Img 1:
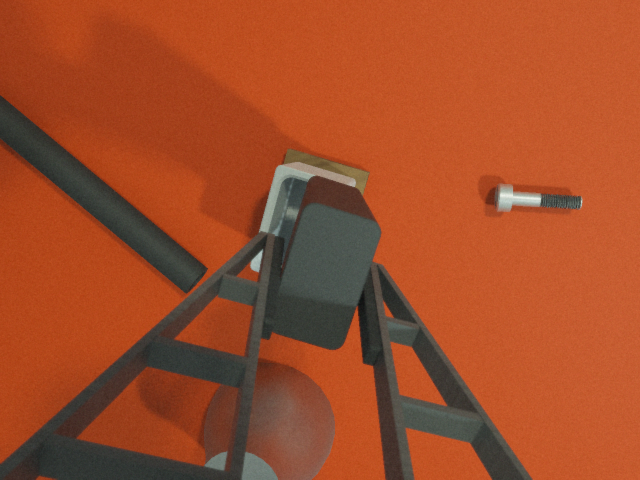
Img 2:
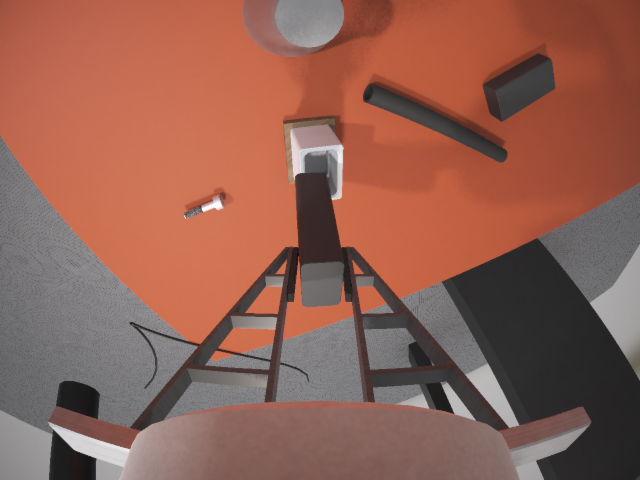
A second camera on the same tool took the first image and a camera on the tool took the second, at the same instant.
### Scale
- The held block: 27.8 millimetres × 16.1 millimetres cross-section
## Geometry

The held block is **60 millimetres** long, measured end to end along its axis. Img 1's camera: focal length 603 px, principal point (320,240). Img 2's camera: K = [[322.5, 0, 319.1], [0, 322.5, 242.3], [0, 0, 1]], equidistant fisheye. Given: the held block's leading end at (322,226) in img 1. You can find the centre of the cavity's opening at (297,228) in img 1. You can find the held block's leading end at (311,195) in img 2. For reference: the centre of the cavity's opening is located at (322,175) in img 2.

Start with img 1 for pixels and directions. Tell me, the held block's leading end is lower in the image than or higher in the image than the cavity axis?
Higher

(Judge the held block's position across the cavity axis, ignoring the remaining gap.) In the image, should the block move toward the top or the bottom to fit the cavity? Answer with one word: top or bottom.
bottom

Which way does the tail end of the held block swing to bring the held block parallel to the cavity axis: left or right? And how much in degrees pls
Left, 8.4°

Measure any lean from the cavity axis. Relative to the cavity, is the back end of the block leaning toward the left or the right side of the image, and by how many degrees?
Toward the right side, 8.4 degrees

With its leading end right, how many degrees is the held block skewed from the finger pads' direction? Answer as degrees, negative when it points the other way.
+5.1

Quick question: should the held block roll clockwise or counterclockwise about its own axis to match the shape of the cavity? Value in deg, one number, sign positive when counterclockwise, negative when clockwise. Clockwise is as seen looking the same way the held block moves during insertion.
+1.6

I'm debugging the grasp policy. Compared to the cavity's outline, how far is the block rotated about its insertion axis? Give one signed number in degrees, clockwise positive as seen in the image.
1.6°

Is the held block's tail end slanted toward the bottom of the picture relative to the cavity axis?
Yes
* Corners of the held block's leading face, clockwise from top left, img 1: (310,173), (363,189), (334,278), (282,262)
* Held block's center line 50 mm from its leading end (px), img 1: (323,267)
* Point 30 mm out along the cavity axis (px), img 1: (276,245)
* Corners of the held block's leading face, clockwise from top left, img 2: (294,173), (327,171), (325,215), (296,216)
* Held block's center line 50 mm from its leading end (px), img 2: (319,268)
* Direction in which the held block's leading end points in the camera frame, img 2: [-0.09, -0.70, 0.71]
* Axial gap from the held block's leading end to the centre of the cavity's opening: 9.6 mm
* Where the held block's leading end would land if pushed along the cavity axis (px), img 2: (307,185)
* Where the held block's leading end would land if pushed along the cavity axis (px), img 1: (327,222)
